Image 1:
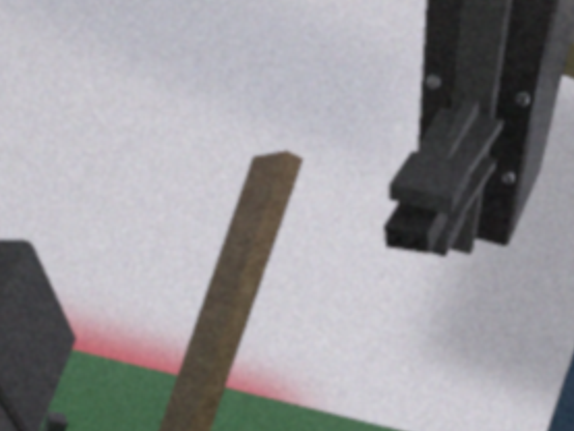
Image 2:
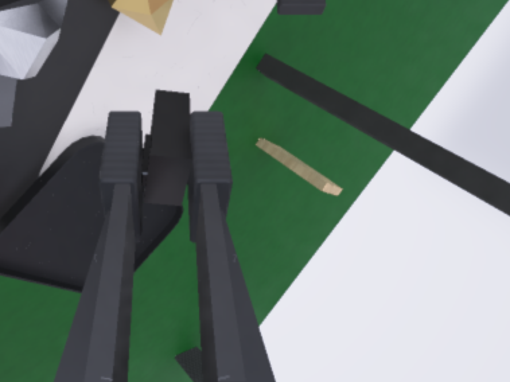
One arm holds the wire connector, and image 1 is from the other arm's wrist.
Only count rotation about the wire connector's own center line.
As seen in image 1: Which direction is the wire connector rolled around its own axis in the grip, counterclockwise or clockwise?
counterclockwise

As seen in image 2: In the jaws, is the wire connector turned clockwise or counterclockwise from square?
clockwise
